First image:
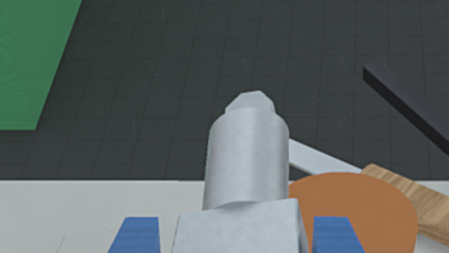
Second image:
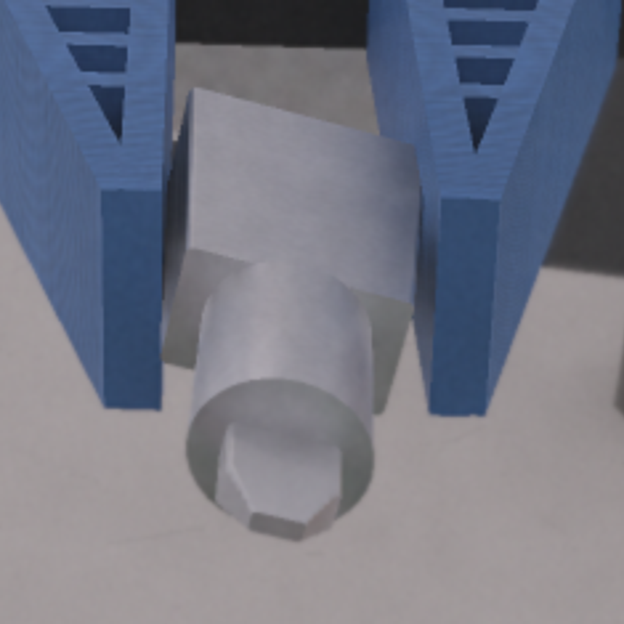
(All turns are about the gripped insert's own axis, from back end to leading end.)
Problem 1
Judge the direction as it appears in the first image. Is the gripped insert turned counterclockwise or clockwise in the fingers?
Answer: Counterclockwise
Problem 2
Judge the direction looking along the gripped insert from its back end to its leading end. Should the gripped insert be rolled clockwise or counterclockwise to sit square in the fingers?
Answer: Clockwise
